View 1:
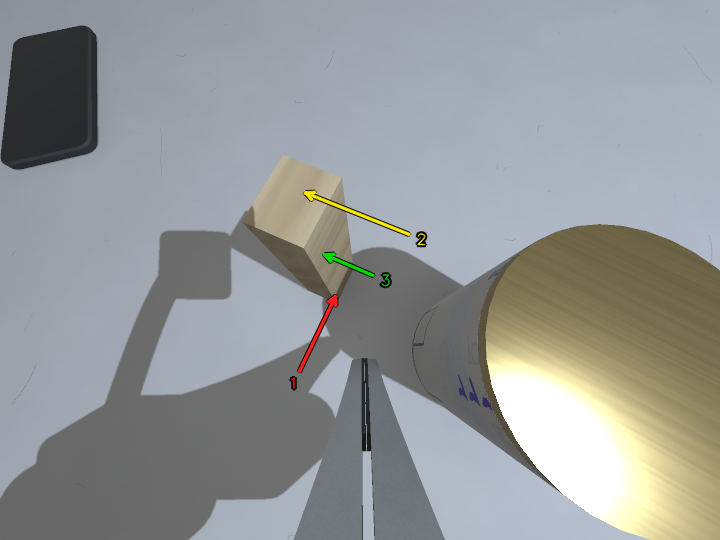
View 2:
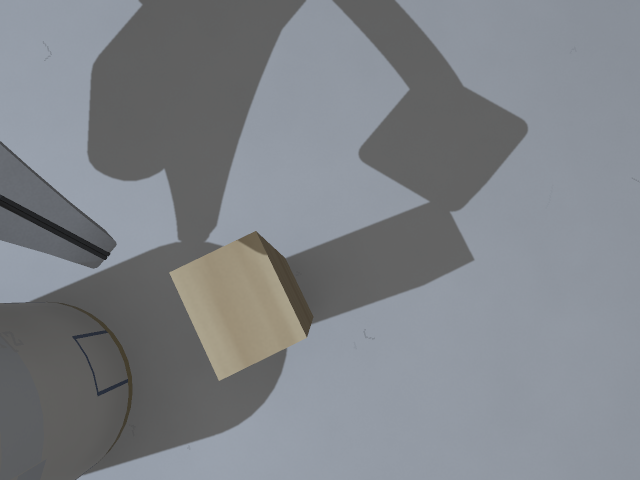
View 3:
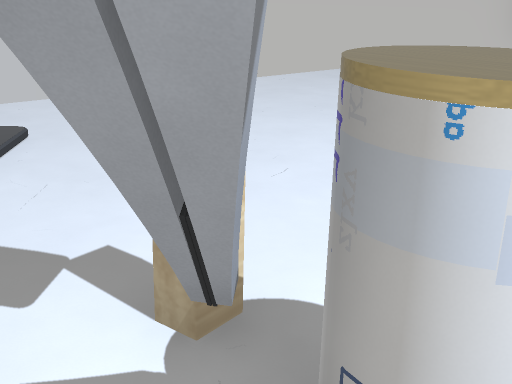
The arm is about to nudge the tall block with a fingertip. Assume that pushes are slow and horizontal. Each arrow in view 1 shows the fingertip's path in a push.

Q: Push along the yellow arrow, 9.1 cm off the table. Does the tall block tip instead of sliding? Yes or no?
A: Yes
